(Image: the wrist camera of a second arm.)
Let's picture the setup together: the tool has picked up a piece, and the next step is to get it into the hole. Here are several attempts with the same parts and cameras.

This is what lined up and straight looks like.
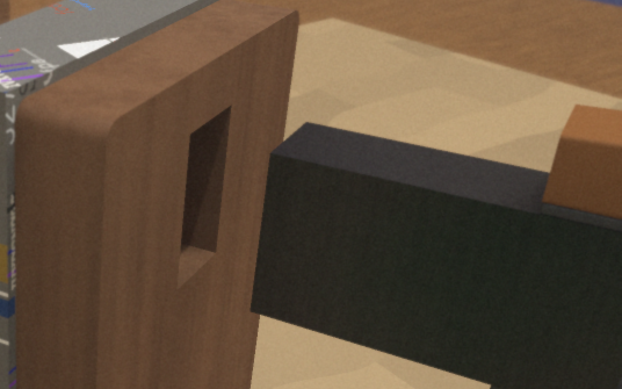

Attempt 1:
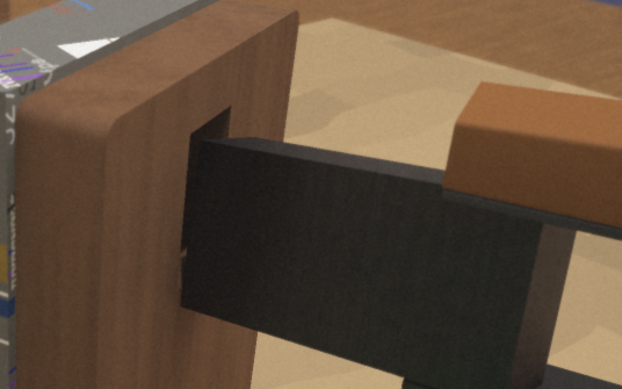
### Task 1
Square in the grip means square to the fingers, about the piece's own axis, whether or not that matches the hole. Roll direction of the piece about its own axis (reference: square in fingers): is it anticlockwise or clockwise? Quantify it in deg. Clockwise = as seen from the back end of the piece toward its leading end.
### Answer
Clockwise, 19°
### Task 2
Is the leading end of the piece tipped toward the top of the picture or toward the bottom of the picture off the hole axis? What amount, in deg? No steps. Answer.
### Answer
Down, 1°
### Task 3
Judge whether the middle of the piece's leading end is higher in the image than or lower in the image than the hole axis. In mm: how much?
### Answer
Lower, 3 mm
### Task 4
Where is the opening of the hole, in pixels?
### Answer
(204, 198)
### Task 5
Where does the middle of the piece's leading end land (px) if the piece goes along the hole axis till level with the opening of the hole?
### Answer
(201, 216)
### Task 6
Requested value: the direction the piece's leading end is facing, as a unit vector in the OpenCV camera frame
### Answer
[-0.73, -0.24, 0.64]

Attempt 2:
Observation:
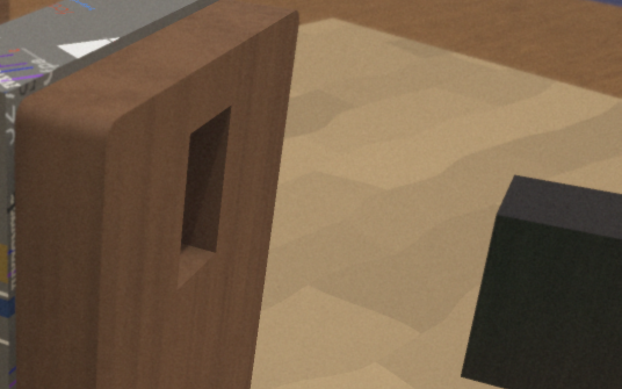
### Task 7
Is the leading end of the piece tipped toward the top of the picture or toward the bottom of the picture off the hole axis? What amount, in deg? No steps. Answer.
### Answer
Down, 2°
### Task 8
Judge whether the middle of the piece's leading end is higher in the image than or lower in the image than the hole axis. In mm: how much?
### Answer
Lower, 1 mm
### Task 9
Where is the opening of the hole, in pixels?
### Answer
(204, 198)
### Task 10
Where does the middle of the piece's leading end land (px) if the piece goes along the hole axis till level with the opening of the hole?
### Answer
(214, 205)
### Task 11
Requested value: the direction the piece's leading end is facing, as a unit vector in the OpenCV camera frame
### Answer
[-0.87, -0.24, 0.44]

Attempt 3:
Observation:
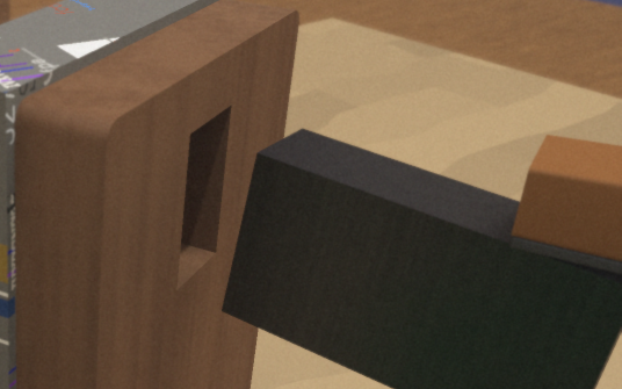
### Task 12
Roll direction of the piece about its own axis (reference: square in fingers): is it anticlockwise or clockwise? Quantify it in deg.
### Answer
Clockwise, 3°
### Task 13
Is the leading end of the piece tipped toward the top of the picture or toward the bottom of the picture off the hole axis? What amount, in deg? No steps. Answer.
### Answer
Up, 7°
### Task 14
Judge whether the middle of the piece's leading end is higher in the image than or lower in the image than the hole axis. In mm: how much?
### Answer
Lower, 1 mm
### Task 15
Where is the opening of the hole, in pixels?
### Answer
(204, 198)
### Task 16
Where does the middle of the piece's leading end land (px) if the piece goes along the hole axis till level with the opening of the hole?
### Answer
(197, 203)
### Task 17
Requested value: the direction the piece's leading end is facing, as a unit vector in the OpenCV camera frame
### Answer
[-0.79, -0.38, 0.48]

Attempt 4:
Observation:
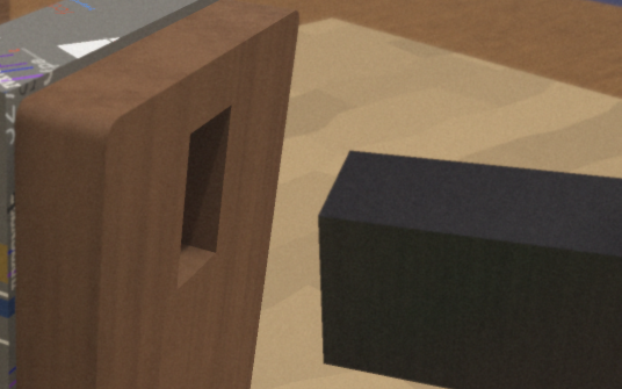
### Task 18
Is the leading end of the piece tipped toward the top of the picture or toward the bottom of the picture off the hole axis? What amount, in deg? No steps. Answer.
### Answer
Down, 6°
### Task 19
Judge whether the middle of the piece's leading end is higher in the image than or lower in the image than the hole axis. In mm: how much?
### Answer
Lower, 4 mm
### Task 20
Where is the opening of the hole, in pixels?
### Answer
(204, 198)
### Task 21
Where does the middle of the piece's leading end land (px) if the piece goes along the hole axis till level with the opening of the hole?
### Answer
(172, 215)
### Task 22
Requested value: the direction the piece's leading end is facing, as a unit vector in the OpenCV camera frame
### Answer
[-0.87, -0.16, 0.46]

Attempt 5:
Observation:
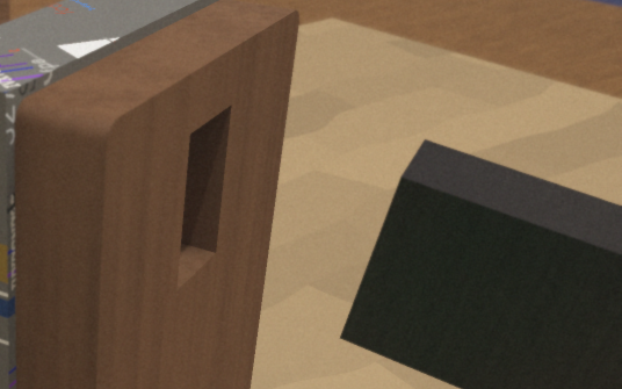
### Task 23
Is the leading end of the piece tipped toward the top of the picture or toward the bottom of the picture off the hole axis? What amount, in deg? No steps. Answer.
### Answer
Up, 7°
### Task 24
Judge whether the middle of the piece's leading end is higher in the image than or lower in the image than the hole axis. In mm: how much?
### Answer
Higher, 1 mm
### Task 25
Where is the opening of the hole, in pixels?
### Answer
(204, 198)
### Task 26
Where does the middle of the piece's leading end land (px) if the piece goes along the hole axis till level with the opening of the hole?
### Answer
(193, 191)
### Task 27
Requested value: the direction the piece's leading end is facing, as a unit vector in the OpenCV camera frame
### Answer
[-0.86, -0.38, 0.33]

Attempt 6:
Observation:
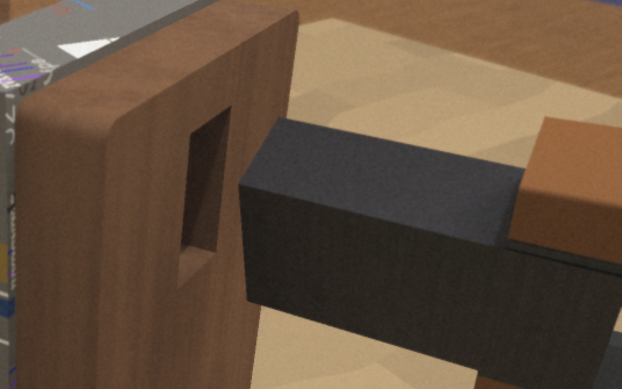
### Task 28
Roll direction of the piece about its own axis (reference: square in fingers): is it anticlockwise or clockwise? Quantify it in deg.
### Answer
0°
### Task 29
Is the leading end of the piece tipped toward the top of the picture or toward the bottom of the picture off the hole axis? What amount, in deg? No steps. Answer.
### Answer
0°
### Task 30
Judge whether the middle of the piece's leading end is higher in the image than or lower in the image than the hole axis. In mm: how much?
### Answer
0 mm
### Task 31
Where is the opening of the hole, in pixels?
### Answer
(204, 198)
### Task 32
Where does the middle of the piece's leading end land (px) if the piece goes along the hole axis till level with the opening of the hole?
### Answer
(204, 197)
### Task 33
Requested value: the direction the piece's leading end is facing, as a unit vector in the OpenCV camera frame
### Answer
[-0.85, -0.27, 0.45]

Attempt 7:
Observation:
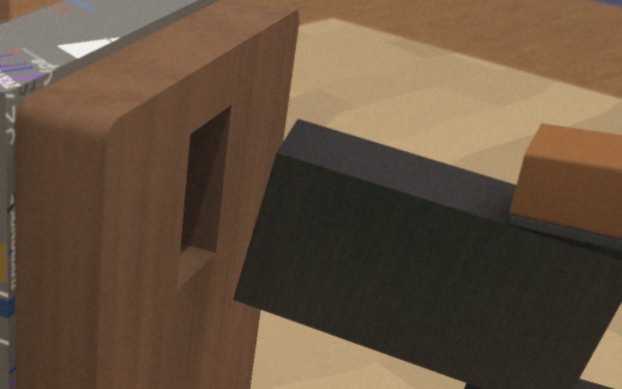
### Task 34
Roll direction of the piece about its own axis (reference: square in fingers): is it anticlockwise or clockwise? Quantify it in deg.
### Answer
Anticlockwise, 1°
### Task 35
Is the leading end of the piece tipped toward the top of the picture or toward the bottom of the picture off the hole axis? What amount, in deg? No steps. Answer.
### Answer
Up, 4°
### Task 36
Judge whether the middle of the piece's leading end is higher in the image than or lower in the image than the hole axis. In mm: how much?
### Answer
Higher, 1 mm
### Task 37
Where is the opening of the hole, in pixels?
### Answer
(204, 198)
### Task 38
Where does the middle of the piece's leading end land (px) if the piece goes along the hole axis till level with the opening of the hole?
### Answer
(212, 196)
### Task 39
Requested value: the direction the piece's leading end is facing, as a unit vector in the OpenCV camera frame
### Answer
[-0.91, -0.33, 0.26]
